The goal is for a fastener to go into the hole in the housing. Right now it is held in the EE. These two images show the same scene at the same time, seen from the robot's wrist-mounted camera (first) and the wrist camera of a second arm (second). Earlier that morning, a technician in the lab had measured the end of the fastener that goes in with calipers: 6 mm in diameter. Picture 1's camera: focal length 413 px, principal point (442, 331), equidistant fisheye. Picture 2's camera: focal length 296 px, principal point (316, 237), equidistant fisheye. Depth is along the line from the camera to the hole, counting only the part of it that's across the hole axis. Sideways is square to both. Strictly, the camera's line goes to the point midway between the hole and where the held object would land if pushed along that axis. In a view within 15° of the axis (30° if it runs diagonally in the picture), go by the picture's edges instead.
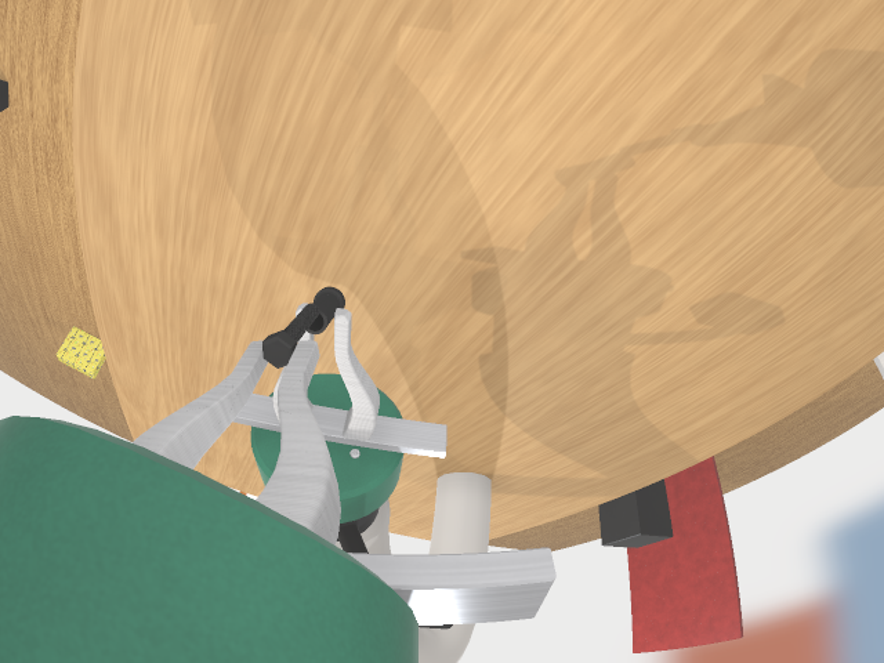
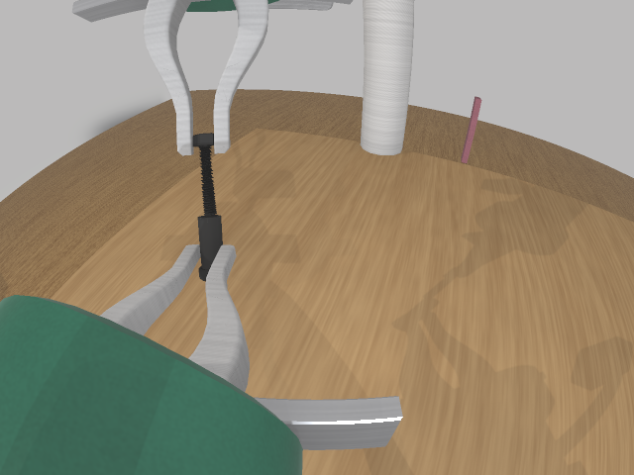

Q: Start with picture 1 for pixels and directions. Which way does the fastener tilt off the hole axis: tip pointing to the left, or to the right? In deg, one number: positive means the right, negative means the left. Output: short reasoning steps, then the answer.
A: Tip at (311, 310)
30 mm back along its center line: (282, 346)
If it were straight, that would be at (285, 341)
The difference has a component of 4.2 px to the left
At about 3.1 px/mm, that's 4.2 / 3.1 = 1.4 mm
Its rear end leans asin(1.4 / 30) = 3° that way, so its tip points to the right
=> +3
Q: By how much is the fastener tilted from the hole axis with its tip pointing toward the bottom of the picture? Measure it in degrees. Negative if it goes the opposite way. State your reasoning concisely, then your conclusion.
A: Tip at (311, 310)
30 mm back along its center line: (282, 346)
If it were straight, that would be at (285, 341)
The difference has a component of 5.7 px toward the bottom of the picture
At about 3.18 px/mm, that's 5.7 / 3.18 = 1.8 mm
Its rear end leans asin(1.8 / 30) = 3° that way, so its tip points toward the top of the picture
=> -3
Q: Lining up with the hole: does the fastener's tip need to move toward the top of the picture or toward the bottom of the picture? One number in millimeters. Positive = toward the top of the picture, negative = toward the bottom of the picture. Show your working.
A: Tip at (311, 310), hole at (314, 321)
Gap along the axis ≈ 0.4 mm
Pushed straight in, it lands at (312, 310)
Its miss has a component of 11.2 px toward the top of the picture
Scale that way ≈ 2.64 px/mm
Offset = 11.2 / 2.64 = 4.2 mm
=> -4.2
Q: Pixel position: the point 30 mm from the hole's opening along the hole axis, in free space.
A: (288, 354)
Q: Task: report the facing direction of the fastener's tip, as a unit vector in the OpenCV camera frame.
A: [0.02, -0.40, 0.92]
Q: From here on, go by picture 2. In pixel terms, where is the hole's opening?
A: (209, 216)
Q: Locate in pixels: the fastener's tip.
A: (210, 214)
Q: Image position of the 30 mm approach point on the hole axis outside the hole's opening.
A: (207, 144)
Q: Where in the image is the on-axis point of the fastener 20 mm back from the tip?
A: (206, 168)
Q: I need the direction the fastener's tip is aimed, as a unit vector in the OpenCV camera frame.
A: [0.03, 0.96, 0.26]
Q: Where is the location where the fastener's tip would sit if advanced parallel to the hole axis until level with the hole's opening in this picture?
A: (210, 215)
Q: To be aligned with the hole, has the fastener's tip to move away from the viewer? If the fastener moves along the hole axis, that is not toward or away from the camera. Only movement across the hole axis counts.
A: no
